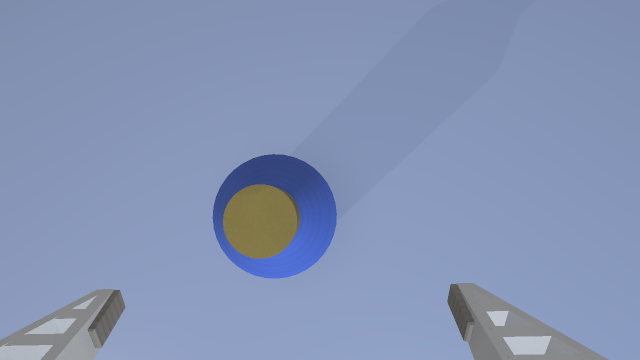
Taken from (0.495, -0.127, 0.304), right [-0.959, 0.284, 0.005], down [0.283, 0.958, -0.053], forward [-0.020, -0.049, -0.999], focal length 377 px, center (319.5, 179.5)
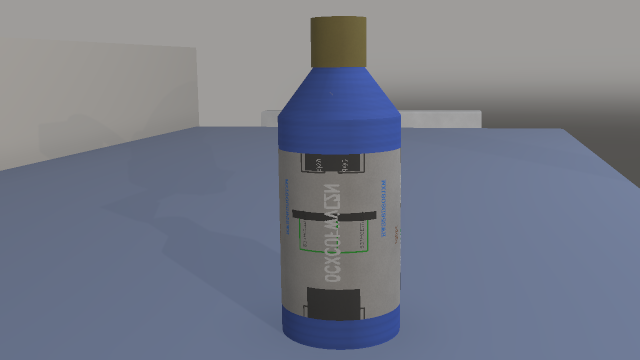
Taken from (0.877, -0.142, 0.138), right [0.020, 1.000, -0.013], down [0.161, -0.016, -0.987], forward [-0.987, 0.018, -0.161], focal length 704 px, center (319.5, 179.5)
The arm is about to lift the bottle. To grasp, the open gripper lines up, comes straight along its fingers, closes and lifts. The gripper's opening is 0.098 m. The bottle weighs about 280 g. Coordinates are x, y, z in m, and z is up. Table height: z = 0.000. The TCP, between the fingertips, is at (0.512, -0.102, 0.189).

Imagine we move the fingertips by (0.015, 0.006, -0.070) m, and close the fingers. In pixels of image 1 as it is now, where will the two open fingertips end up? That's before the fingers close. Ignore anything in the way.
(170, 282) and (372, 279)

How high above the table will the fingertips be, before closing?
0.119 m

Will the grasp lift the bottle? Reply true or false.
false

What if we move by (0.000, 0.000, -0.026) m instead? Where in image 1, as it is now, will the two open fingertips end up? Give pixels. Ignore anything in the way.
(159, 279) and (424, 275)

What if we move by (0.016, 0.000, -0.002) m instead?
(76, 311) and (395, 305)

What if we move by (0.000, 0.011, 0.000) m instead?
(132, 332) and (459, 327)
